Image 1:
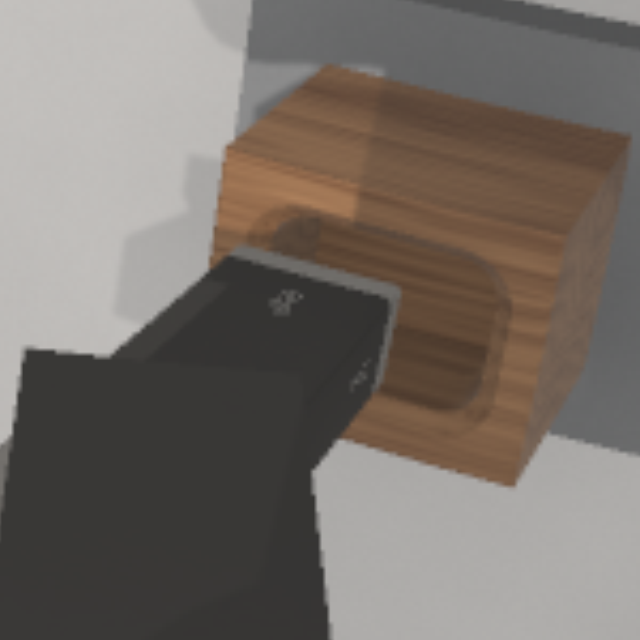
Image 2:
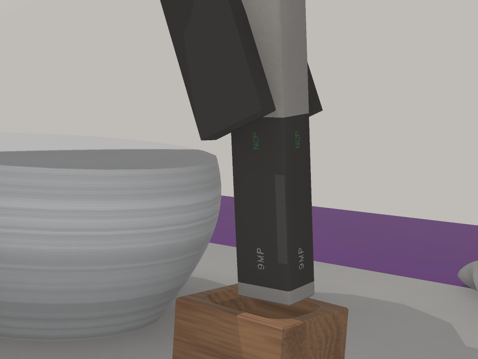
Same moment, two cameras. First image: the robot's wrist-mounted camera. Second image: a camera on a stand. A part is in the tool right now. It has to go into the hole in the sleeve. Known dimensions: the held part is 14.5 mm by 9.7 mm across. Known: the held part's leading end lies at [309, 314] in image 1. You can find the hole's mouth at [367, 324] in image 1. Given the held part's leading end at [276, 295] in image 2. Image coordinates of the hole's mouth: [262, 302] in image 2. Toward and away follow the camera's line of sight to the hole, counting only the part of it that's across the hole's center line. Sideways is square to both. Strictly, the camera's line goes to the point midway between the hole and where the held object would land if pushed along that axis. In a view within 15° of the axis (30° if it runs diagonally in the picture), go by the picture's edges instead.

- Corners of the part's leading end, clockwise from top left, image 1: [237, 241], [403, 285], [381, 387], [218, 341]
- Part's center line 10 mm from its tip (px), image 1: [269, 357]
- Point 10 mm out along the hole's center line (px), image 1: [322, 375]
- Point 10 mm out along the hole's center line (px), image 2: [265, 259]
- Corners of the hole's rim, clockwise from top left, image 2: [206, 298], [248, 287], [319, 306], [278, 318]
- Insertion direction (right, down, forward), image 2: [-0.07, 0.99, 0.13]
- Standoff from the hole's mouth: 2.7 mm
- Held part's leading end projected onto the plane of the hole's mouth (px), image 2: [275, 307]
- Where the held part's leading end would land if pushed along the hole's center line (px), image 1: [321, 301]

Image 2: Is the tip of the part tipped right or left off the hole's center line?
Right

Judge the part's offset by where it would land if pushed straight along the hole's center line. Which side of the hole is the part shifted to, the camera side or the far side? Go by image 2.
The camera side, 3.2 mm.

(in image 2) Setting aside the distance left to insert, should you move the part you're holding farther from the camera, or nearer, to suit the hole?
Farther

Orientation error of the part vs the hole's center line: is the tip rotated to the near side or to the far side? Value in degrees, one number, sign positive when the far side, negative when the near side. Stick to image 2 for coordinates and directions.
2.8

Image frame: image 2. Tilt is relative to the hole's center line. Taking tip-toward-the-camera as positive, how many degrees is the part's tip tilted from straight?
-2.8 degrees
